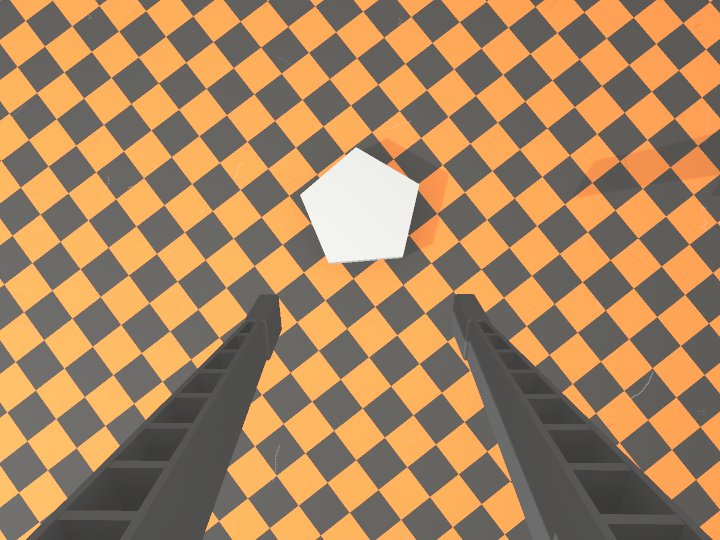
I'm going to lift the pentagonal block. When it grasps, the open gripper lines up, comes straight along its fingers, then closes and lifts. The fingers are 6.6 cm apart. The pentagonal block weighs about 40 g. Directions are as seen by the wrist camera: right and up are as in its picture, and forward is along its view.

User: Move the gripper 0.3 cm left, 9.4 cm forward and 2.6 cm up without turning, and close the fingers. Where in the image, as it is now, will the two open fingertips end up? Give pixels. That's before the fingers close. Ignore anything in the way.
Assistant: [307, 255] and [411, 254]

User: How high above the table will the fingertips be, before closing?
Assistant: 0.5 cm

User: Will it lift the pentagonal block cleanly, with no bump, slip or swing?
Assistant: Yes.

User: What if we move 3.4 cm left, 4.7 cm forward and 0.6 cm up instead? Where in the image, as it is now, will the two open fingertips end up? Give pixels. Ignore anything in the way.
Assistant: [233, 290] and [363, 289]

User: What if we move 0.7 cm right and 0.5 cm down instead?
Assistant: [297, 325] and [469, 325]

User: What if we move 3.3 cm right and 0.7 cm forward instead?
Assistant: [366, 310] and [531, 310]

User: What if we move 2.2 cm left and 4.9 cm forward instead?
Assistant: [257, 302] and [385, 301]

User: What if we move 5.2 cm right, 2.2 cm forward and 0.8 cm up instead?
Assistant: [408, 289] and [558, 289]

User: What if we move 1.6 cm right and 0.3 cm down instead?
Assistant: [321, 319] and [493, 319]

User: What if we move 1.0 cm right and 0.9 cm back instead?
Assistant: [304, 315] and [487, 315]

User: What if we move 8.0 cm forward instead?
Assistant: [308, 297] and [419, 297]
